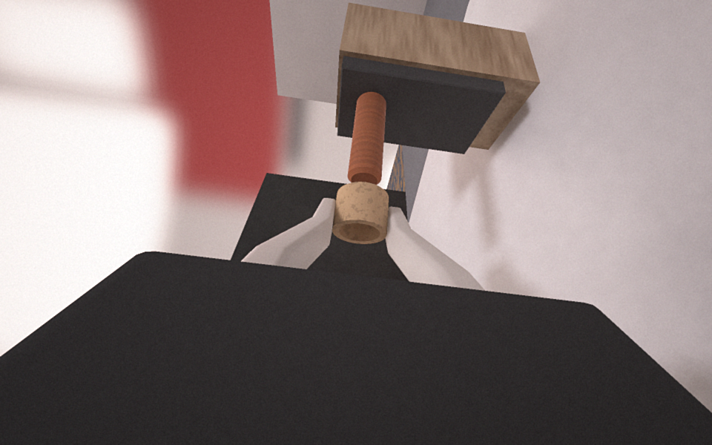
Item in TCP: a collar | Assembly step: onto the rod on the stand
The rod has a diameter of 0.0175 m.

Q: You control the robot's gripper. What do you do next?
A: It's lined up and straight, so guide it straight on.

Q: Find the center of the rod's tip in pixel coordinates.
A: (364, 180)

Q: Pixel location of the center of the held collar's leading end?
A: (362, 196)

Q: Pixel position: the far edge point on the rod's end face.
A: (363, 188)

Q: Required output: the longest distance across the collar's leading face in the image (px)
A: 51 px

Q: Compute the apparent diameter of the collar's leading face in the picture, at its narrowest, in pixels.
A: 28 px

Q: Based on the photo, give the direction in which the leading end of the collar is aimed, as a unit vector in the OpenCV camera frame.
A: [0.09, -0.88, 0.46]

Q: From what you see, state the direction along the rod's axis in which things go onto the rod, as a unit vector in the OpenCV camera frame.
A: [0.09, -0.89, 0.46]

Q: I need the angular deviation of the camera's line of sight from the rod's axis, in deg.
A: 55°

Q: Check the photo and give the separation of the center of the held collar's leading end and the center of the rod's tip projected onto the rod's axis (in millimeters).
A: 10 mm

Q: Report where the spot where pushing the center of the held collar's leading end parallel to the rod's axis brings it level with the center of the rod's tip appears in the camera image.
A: (364, 180)
